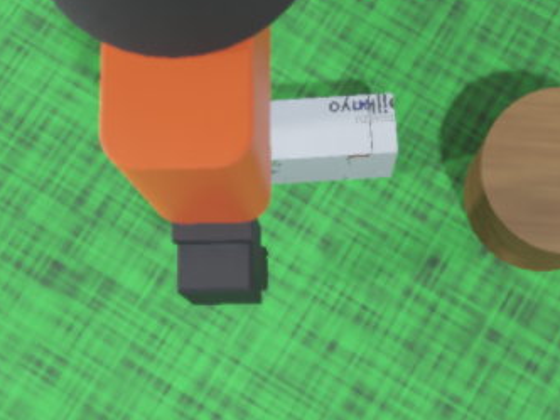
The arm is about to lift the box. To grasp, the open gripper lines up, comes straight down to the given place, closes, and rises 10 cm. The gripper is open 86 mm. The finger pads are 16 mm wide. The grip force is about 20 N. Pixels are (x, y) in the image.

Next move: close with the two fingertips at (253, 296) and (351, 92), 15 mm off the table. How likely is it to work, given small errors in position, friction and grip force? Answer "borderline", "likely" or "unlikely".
likely
